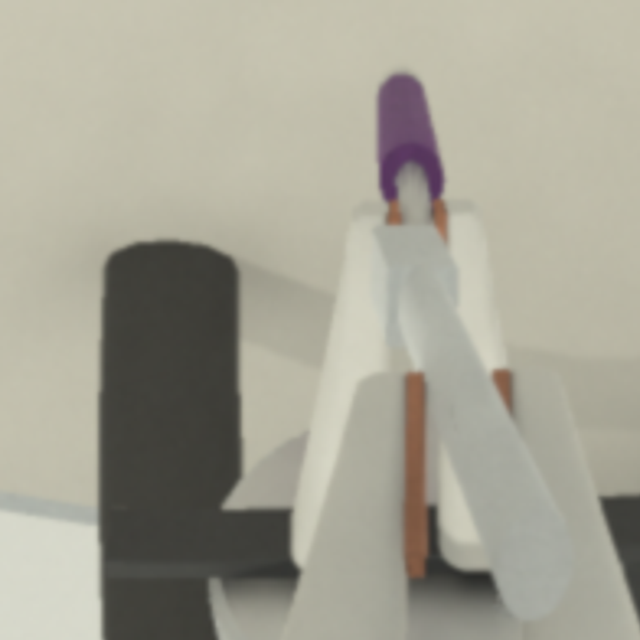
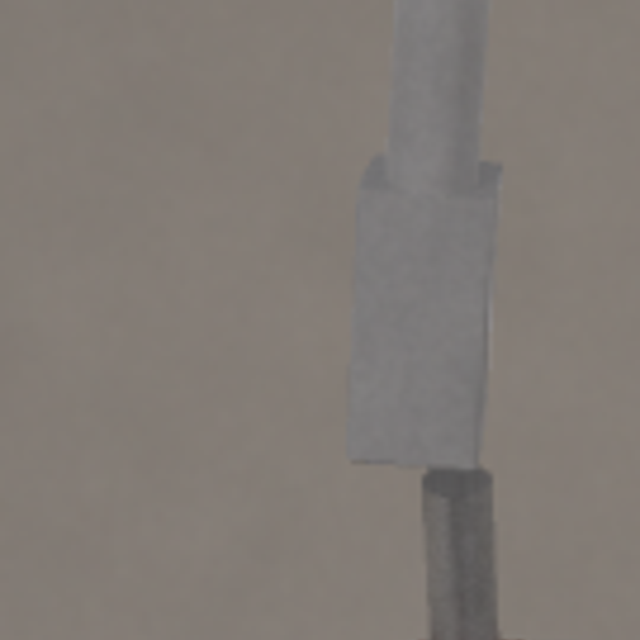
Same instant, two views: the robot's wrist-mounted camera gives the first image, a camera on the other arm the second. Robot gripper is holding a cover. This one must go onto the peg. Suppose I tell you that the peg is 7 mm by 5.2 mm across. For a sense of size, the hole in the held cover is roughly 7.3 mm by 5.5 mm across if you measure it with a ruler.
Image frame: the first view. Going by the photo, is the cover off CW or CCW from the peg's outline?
It's off 4° CW.
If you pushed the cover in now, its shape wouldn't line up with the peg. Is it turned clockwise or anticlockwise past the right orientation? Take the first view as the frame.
It's turned clockwise past it.
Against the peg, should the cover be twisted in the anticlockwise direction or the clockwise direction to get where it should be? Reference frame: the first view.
anticlockwise
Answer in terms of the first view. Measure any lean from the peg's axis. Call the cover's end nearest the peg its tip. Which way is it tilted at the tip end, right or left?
left
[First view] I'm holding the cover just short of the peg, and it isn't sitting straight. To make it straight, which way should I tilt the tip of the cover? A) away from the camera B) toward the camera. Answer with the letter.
A
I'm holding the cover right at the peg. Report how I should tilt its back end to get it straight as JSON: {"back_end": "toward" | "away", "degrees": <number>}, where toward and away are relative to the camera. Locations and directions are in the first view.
{"back_end": "toward", "degrees": 2}
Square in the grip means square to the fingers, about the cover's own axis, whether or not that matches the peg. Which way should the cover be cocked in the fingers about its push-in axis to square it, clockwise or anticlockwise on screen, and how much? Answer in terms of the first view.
anticlockwise, 5°
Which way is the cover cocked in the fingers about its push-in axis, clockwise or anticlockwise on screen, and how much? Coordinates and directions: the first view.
clockwise, 5°
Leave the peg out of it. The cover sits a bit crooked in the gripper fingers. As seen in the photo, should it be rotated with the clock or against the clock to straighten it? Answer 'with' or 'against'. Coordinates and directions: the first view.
against
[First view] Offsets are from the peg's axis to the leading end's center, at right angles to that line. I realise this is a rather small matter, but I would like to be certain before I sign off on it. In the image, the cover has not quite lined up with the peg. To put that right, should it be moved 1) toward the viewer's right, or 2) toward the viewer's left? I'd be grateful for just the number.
1
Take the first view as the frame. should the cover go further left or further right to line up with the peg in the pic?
further right
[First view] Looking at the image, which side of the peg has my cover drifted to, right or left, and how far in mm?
Left, 2.7 mm
